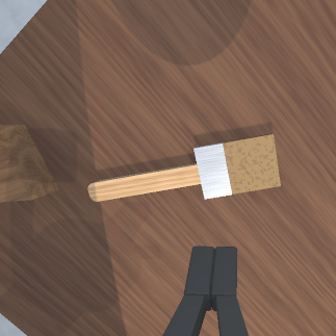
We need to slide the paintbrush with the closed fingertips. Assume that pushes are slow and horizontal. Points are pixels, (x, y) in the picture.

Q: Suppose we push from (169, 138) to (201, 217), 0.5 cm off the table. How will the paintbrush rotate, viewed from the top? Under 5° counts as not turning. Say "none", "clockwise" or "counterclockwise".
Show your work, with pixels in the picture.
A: In the picture, it goes mostly down.
The center of mass is at (201, 172).
The push's line passes left of the center of mass.
Pushing down, left of the center of mass, turns it counterclockwise.
Answer: counterclockwise
